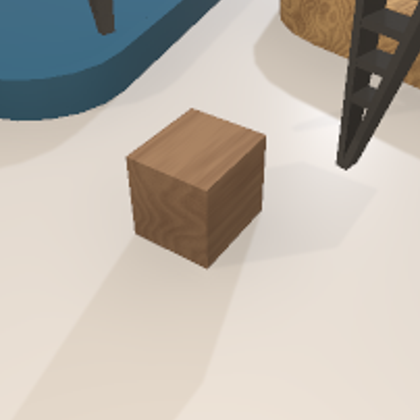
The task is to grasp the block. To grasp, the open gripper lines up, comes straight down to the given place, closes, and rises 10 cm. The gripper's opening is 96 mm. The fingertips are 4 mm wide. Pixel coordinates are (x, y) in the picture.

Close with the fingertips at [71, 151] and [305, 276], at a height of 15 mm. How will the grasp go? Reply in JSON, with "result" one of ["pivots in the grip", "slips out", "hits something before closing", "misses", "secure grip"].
{"result": "secure grip"}
